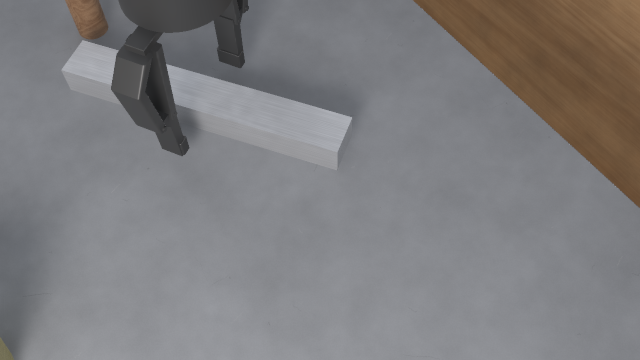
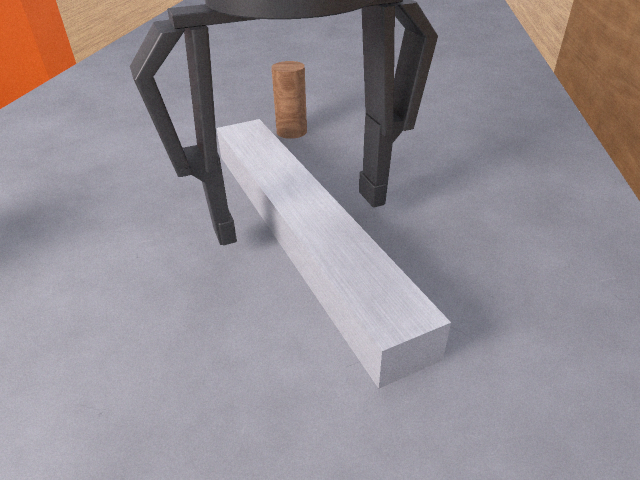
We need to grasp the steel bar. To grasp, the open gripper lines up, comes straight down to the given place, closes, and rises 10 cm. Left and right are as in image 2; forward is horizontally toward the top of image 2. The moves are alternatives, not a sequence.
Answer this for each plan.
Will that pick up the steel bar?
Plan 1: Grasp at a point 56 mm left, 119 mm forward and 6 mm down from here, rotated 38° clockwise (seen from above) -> No
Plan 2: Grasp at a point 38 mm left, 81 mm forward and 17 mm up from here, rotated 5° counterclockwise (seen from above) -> No
